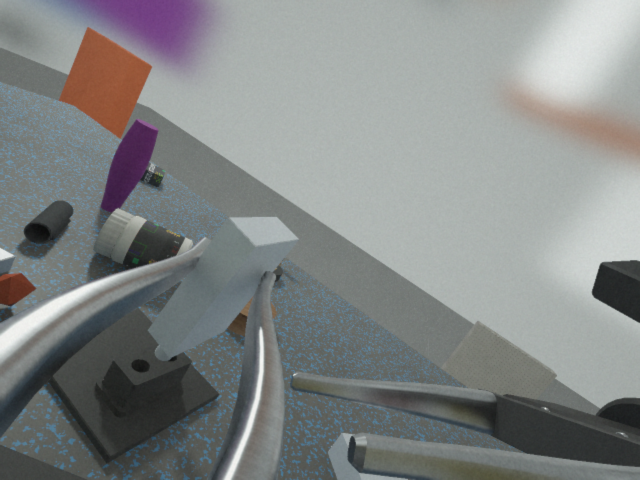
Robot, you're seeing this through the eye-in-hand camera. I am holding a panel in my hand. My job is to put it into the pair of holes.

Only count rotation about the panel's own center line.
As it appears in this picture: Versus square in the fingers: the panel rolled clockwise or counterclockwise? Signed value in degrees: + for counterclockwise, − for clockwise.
-25
